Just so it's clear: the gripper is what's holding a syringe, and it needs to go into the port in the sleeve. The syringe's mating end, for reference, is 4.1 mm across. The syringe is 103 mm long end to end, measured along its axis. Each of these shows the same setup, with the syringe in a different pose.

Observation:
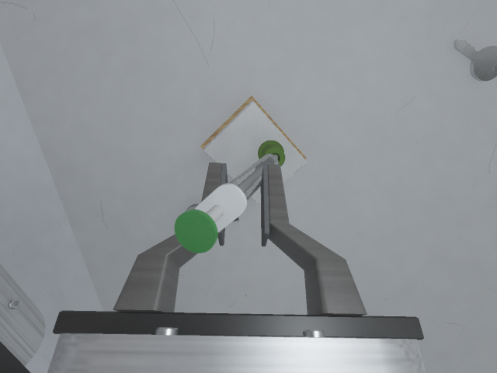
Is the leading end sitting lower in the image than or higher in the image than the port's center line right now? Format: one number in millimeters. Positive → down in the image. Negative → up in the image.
-1.9
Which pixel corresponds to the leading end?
(275, 157)
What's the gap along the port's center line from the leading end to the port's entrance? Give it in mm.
Unclear from nearly end-on: probably 0 to 11 mm. A look from the side would settle it.

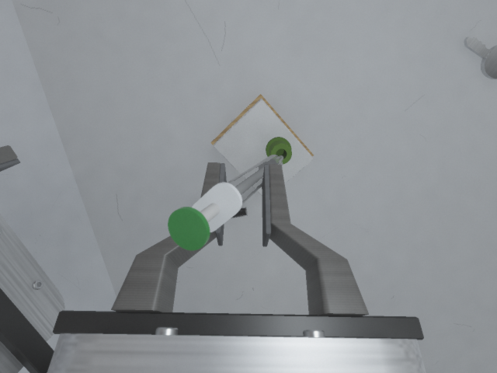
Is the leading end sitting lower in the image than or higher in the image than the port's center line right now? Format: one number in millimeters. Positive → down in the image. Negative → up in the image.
-0.1
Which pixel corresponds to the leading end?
(280, 158)
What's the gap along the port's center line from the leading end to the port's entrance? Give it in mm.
Unclear from nearly end-on: probably 0 to 19 mm. A look from the side would settle it.

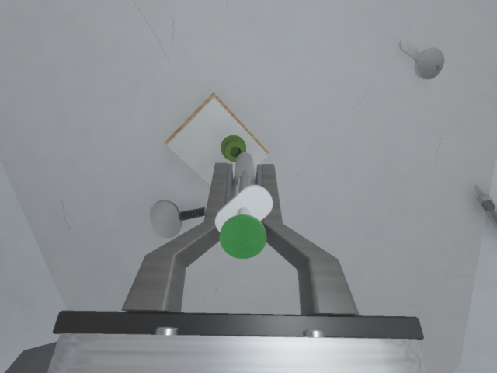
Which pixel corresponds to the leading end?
(244, 155)
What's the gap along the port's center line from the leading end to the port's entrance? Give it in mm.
Unclear from nearly end-on: probably 0 to 17 mm. A look from the side would settle it.

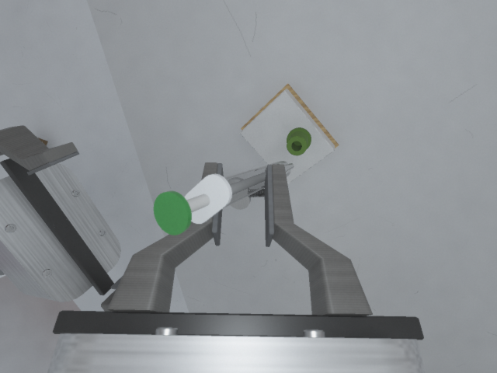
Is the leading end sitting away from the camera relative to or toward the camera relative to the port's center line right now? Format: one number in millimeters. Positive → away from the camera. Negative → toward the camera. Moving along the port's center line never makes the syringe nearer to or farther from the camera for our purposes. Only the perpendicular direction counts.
3.5
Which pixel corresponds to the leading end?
(291, 165)
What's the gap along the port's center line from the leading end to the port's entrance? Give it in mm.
28.5 mm

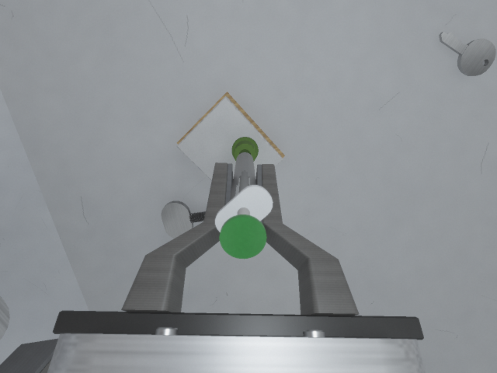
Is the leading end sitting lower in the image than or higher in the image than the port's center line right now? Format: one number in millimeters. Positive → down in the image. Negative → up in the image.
0.0
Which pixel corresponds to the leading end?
(244, 155)
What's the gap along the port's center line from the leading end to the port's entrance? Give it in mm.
Unclear from nearly end-on: probably 0 to 6 mm. A look from the side would settle it.
